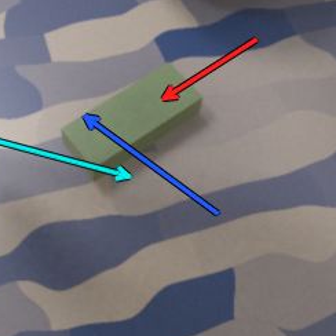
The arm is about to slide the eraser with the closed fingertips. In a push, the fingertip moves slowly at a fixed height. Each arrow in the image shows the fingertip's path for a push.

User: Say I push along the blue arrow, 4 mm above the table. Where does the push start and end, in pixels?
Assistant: From (216, 213) to (85, 116)

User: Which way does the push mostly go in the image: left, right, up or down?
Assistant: left

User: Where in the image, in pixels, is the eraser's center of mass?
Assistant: (132, 120)

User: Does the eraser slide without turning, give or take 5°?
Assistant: No
